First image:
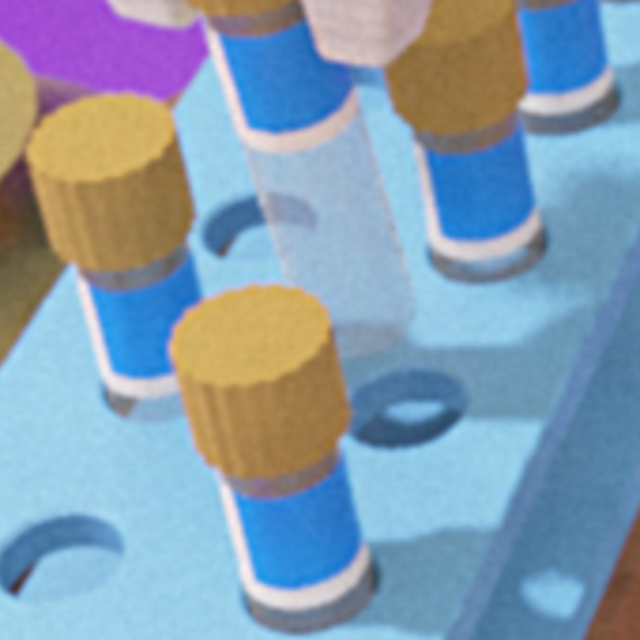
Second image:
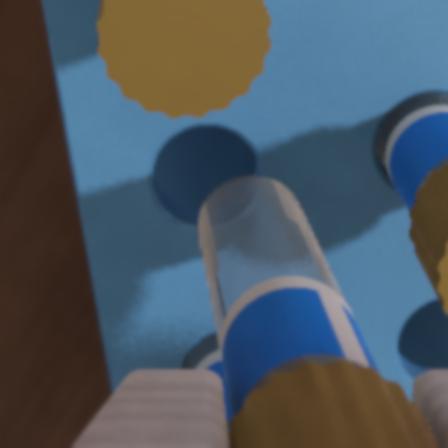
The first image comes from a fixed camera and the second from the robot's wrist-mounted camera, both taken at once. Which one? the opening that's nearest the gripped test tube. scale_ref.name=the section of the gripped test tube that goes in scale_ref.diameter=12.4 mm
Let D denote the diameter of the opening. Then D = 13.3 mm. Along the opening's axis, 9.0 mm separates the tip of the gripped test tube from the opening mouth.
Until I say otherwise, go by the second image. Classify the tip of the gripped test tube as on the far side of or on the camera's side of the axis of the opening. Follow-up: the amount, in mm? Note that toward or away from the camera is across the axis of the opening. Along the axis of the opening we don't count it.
Far side, 2.7 mm
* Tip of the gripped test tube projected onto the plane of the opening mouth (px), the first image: (375, 386)
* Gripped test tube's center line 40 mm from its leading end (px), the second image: (309, 406)
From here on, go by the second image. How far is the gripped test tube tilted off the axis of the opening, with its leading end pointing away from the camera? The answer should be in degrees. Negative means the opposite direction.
+4
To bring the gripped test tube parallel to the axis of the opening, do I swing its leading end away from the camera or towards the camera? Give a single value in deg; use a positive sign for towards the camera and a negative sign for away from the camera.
+4
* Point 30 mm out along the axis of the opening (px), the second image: (223, 301)
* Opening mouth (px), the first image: (404, 405)
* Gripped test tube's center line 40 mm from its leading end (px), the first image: (271, 26)
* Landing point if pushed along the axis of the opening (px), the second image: (243, 192)
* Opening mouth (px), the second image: (206, 178)
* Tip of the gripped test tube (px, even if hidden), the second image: (250, 224)
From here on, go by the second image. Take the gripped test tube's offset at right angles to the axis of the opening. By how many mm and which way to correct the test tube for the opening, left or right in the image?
4.1 mm left
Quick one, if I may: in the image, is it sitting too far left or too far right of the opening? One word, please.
right
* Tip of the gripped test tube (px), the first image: (361, 321)
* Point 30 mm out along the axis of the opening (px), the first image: (357, 181)
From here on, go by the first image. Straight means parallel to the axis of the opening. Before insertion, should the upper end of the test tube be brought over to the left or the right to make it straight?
right
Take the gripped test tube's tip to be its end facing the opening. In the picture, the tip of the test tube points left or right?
right
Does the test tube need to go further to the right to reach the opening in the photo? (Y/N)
Y
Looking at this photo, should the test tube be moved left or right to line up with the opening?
It should be moved right.
